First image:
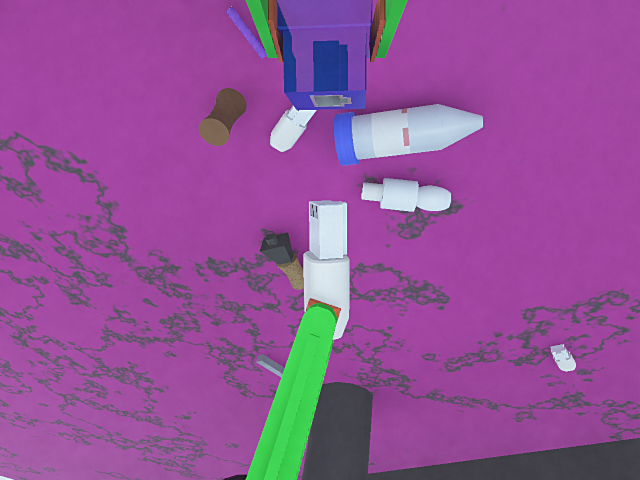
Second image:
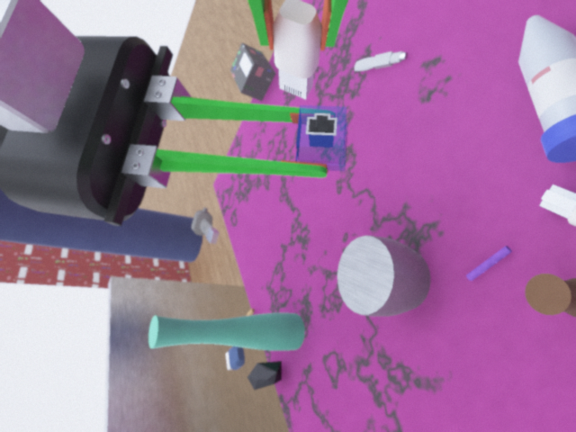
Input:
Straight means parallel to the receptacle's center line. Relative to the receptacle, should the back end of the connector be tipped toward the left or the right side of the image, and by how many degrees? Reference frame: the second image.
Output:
Toward the left side, 5 degrees
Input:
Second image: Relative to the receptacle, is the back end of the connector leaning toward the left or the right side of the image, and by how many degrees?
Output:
Toward the right side, 5 degrees
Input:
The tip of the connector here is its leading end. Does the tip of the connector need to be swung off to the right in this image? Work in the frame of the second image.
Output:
Yes.
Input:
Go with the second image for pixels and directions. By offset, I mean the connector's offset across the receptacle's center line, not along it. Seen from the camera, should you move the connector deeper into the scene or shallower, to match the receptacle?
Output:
Shallower
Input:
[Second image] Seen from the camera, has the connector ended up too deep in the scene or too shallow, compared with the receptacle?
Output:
Too deep
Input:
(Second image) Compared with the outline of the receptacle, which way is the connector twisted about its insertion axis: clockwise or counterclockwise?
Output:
It's twisted clockwise.
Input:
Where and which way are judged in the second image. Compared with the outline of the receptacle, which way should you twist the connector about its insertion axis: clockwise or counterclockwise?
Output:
Twist it counterclockwise.
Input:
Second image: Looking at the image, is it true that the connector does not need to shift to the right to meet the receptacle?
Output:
No
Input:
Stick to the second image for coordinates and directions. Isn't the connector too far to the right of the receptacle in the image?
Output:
No
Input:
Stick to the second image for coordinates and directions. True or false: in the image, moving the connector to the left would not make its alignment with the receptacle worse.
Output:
False
